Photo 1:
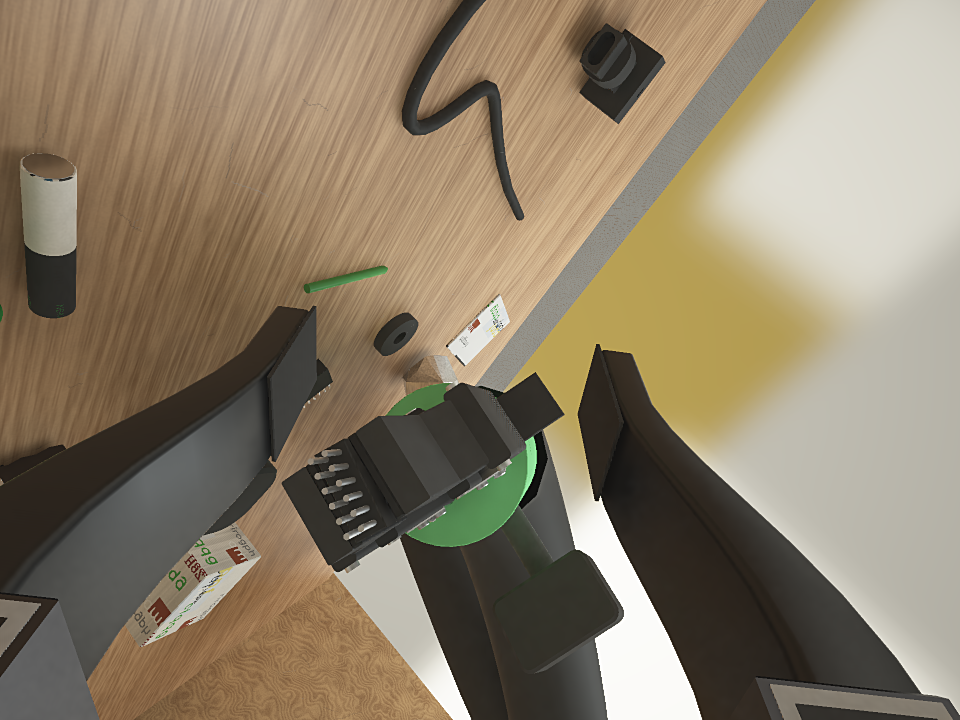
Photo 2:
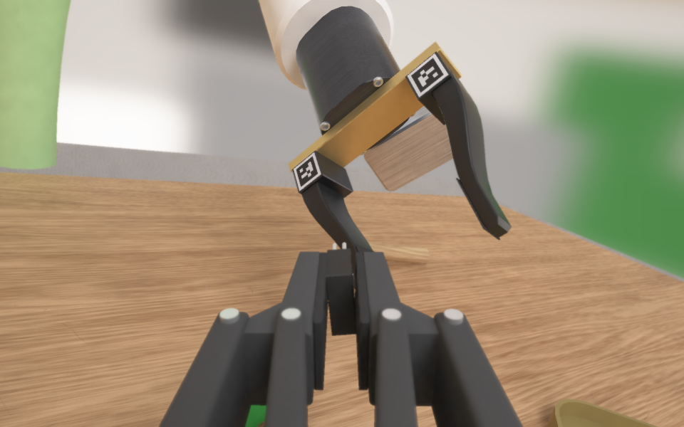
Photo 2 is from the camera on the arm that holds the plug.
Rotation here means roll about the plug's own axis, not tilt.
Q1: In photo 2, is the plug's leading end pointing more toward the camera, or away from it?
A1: away
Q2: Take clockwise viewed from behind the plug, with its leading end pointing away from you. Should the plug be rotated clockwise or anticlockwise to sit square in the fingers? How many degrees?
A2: 5.0 deg clockwise
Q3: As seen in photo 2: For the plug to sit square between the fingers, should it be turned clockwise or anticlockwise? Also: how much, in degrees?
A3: 5.0 deg clockwise
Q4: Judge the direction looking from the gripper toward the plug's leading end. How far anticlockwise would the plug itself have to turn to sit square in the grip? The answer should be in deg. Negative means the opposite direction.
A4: -5.0
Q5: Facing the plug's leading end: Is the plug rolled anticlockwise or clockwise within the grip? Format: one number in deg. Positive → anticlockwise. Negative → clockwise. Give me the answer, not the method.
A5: -5.0
